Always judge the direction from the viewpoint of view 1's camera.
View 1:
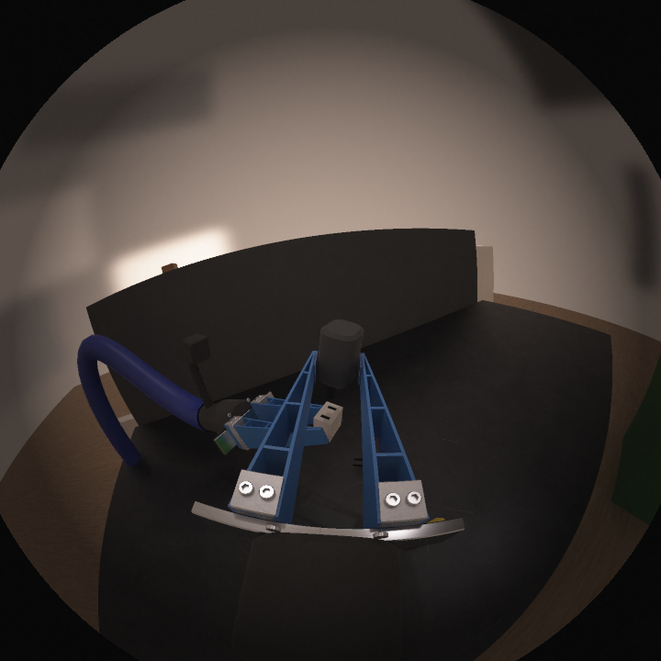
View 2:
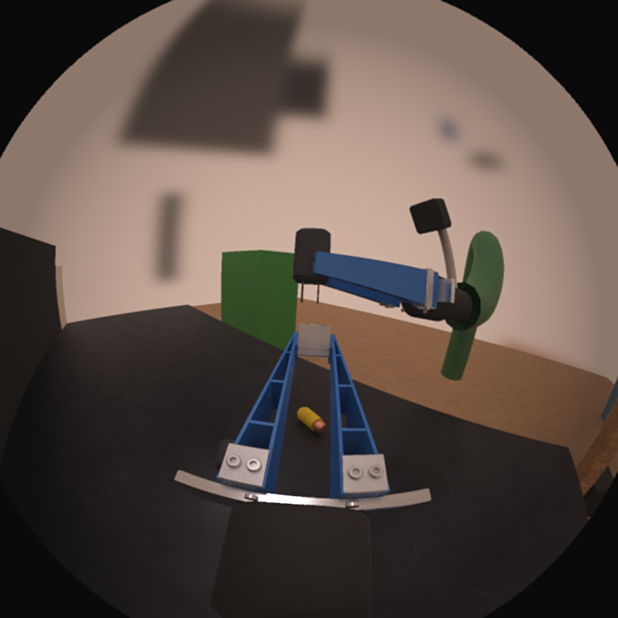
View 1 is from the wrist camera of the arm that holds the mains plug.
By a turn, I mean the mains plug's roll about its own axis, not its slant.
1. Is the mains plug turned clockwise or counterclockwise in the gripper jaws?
clockwise
